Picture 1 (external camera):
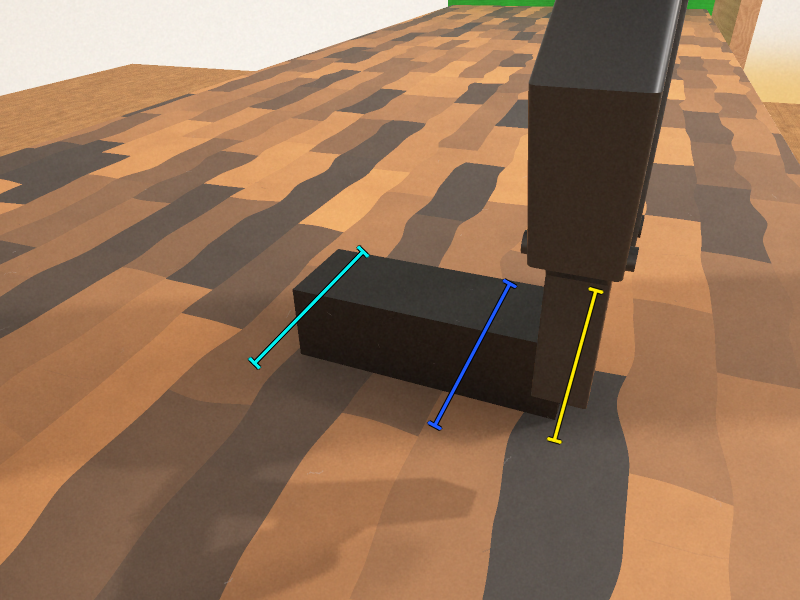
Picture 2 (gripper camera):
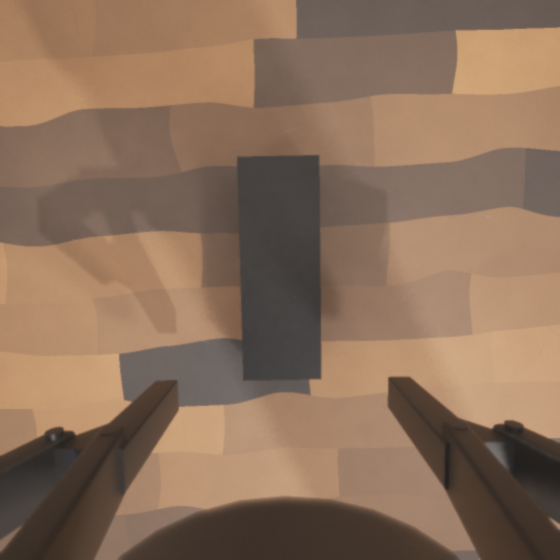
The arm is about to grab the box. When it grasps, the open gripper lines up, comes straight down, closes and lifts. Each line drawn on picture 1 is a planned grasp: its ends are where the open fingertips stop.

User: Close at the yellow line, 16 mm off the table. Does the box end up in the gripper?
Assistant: Yes.
